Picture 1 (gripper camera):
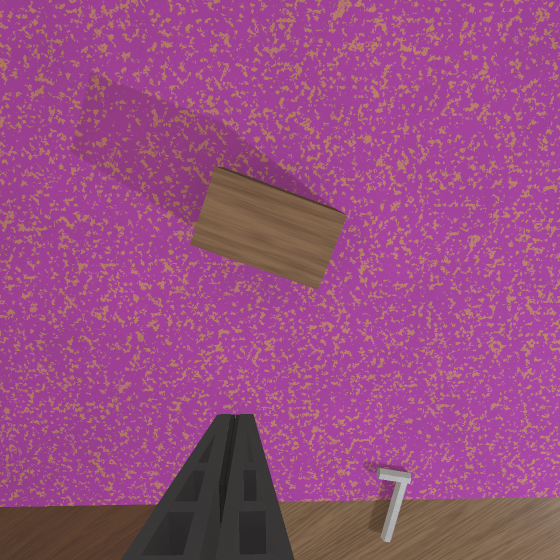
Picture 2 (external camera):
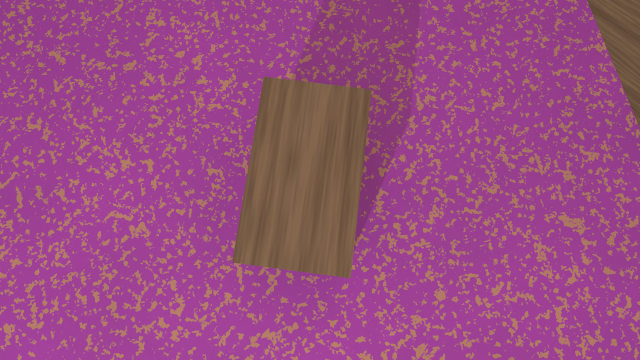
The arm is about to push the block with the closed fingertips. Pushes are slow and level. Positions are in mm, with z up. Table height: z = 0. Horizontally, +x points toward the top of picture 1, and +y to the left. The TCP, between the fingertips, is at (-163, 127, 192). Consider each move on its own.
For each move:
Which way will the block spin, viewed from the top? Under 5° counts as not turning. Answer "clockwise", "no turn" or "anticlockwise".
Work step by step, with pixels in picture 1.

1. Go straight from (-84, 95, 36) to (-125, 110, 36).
Center of mass: (268, 225)
Path: (312, 153) to (285, 227)
Looking along the push, its line passes 9 mm left of the center of mass.
Pushing on the left turns it clockwise.
Answer: clockwise

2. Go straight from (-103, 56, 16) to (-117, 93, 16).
Center of mass: (268, 225)
Path: (372, 185) to (311, 210)
Looking along the push, its line passes 2 mm left of the center of mass.
The fingertip meets that side 49° from head-on, so it slides along it, and the force ends up left of the center of mass.
That turns it clockwise.
Answer: clockwise

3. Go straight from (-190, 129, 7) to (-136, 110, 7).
Center of mass: (268, 225)
Path: (255, 318) to (284, 239)
Looking along the push, its line passes 13 mm right of the center of mass.
Pushing on the right turns it counterclockwise.
Answer: anticlockwise

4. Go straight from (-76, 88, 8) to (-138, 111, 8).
Center of mass: (268, 225)
Path: (320, 140) to (282, 242)
Looking along the push, its line passes 13 mm left of the center of mass.
Pushing on the left turns it clockwise.
Answer: clockwise

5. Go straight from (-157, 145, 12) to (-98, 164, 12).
Center of mass: (268, 225)
Path: (228, 272) to (196, 177)
Looking along the push, its line passes 34 mm left of the center of mass.
Pushing on the left turns it clockwise.
Answer: clockwise

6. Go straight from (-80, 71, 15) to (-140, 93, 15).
Center of mass: (268, 225)
Path: (349, 147) to (311, 246)
Looking along the push, its line passes 30 mm left of the center of mass.
Pushing on the left turns it clockwise.
Answer: clockwise

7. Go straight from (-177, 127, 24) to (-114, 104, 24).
Center of mass: (268, 225)
Path: (257, 306) to (294, 205)
Looking along the push, its line passes 11 mm right of the center of mass.
Pushing on the right turns it counterclockwise.
Answer: anticlockwise

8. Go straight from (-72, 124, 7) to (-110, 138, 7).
Center of mass: (268, 225)
Path: (261, 134) to (239, 197)
Looking along the push, its line passes 23 mm right of the center of mass.
Pushing on the right turns it counterclockwise.
Answer: anticlockwise
